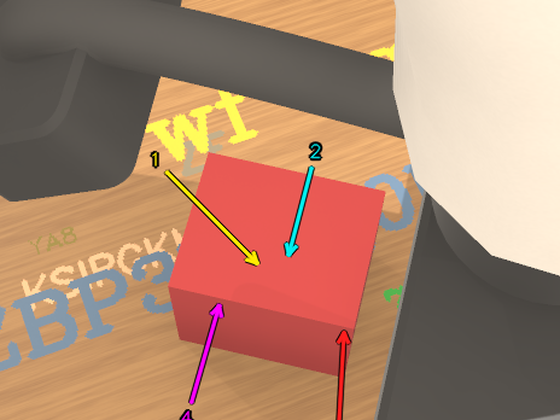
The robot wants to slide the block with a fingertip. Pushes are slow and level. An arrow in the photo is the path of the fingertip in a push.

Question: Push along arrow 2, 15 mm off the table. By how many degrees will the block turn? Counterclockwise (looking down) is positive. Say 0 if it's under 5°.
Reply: 0
